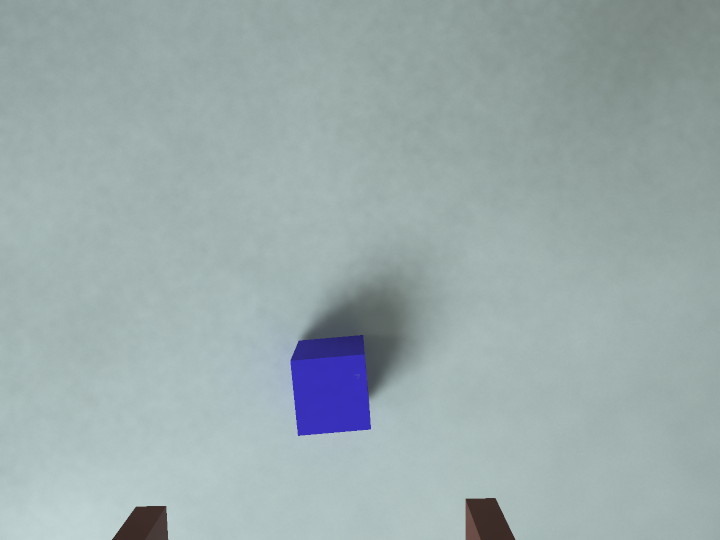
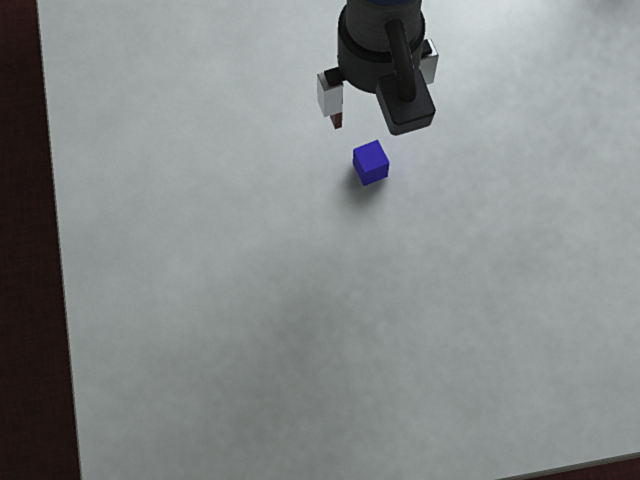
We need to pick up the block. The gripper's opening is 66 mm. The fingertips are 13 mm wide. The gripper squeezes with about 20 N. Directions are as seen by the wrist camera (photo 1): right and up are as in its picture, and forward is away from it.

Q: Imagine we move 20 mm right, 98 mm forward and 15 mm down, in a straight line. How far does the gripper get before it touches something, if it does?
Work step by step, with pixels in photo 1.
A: Path of the gripper's tip: (317, 526) to (386, 457)
Height above the table: 116 mm to 21 mm
Nothing is in the way.
Answer: All the way
